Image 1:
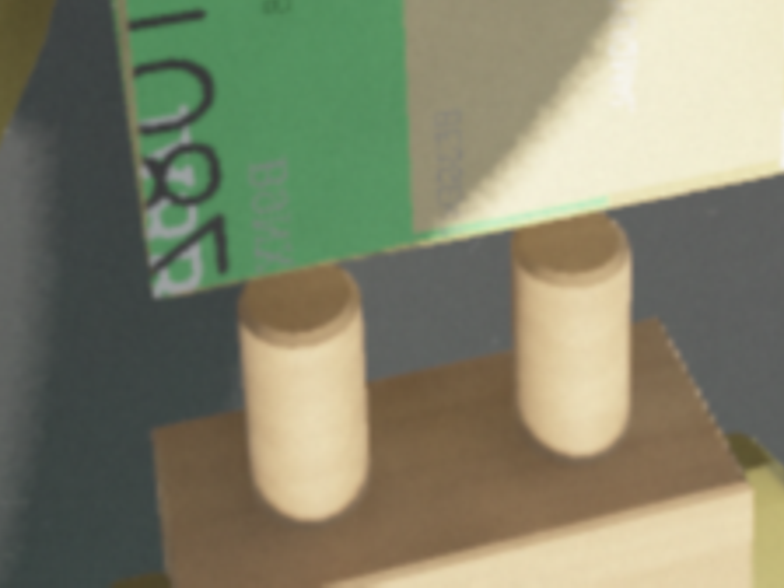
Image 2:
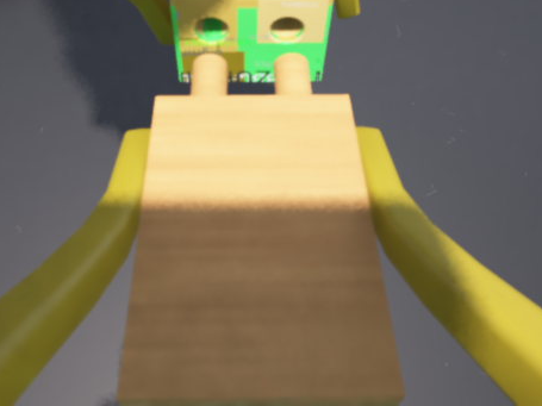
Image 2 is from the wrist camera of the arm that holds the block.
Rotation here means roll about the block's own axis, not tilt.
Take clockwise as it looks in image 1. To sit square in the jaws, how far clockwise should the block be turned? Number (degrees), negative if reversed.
0.0
